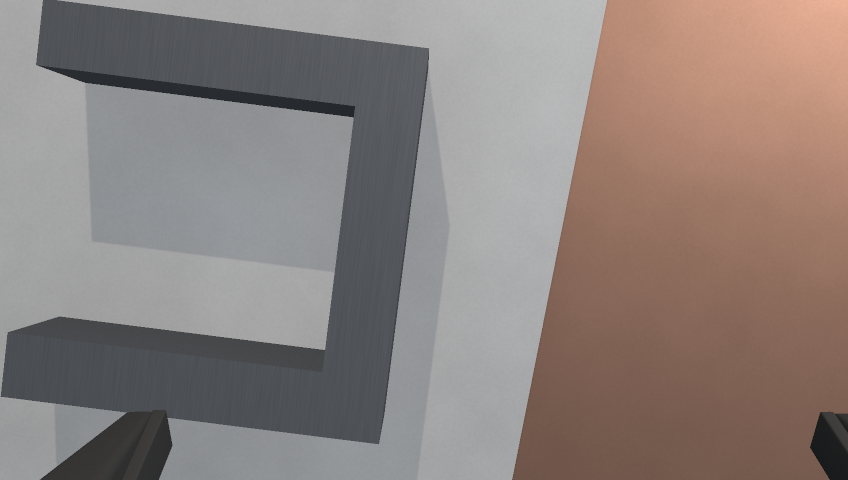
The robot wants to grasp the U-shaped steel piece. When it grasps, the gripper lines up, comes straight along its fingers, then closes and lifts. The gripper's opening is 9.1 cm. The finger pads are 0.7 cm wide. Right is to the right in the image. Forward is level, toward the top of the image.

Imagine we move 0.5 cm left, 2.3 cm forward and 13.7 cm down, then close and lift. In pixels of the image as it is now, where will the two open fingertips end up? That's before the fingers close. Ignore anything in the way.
[289, 231] and [584, 232]

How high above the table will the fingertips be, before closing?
1.0 cm

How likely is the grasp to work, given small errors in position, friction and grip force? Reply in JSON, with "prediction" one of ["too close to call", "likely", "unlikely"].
{"prediction": "too close to call"}
